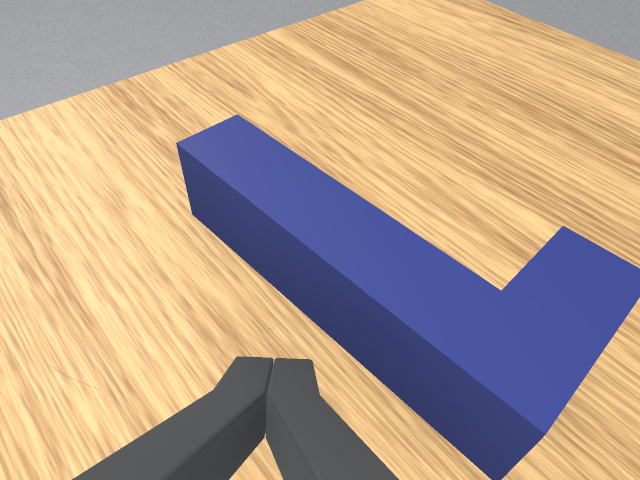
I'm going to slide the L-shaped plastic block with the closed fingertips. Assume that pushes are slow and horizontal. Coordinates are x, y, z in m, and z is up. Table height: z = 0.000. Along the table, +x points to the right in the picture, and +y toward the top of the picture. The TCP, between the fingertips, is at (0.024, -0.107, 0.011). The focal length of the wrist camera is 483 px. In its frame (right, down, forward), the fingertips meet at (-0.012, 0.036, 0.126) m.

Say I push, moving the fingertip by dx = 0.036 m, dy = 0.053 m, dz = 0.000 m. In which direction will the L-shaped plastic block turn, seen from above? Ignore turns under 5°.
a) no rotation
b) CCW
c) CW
c
